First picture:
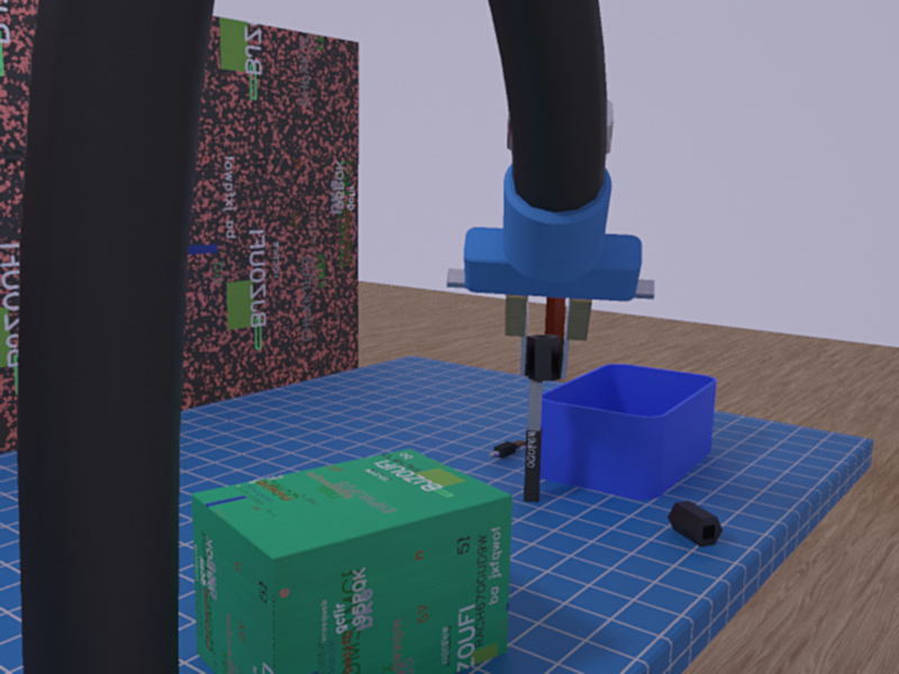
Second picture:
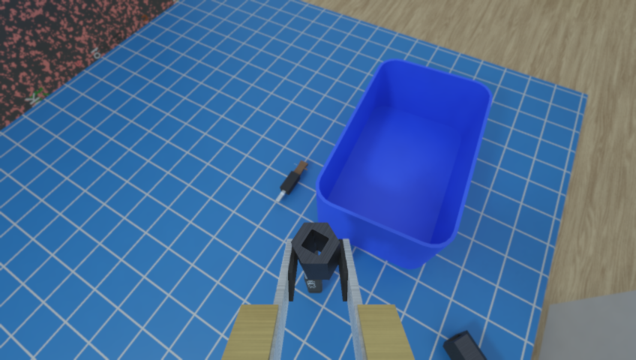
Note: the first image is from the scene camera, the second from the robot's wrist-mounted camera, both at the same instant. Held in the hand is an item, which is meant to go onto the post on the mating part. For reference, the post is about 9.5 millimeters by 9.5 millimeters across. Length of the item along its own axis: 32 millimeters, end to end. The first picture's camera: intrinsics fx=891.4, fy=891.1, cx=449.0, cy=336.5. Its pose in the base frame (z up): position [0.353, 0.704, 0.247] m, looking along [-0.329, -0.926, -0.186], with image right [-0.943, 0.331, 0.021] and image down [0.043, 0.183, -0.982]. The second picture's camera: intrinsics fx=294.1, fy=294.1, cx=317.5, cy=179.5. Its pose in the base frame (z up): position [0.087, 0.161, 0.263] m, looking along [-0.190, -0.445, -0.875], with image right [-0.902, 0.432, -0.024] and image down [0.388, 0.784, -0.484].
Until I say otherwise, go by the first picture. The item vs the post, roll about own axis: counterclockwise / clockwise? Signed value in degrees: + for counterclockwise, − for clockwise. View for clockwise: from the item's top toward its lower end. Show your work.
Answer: Across its lower end, its midline runs from (531, 377) to (555, 380)
Matched to the post, that would run from (529, 378) to (557, 378)
So it's rolled about 31° clockwise
Final answer: -31
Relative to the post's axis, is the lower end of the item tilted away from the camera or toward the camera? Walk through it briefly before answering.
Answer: If it were straight, the item would be seen about 77° from end-on
It's seen about 80° from end-on
Its top leans 80 - 77 = 3° away from the camera, so its lower end points toward the camera
Final answer: Toward
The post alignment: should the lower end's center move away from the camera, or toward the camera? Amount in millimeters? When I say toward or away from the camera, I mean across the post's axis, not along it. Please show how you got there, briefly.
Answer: The first picture: lower end at (543, 378), post at (536, 381)
The second picture: lower end at (319, 261), post at (310, 258)
Let g be the gap along the axis, d the offset away from the first picture's camera, and s the offset to the right in the first picture
s ≈ 5.3 mm
In the first picture it looks 2.0 mm out along the axis: 0.97 g + 0.23 d = 2.0
In the second picture it looks -2.6 mm out along the axis: 0.25 g + 0.95 d - 0.19 s = -2.6
Solving: g = 2.6 mm, d = -2.4 mm
Final answer: Away, 2.4 mm
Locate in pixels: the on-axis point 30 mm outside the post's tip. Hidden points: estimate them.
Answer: (537, 341)
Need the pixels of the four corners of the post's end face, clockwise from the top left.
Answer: (529, 379), (542, 380), (542, 383), (529, 382)
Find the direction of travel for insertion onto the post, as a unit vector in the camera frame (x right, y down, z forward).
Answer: [-0.02, 0.98, 0.19]
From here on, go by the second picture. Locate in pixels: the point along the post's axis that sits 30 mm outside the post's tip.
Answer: (307, 243)
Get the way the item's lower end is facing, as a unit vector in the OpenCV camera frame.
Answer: [0.06, 0.53, 0.85]
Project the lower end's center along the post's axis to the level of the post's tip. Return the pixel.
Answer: (319, 262)
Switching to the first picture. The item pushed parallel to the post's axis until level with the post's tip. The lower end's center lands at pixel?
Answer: (543, 382)
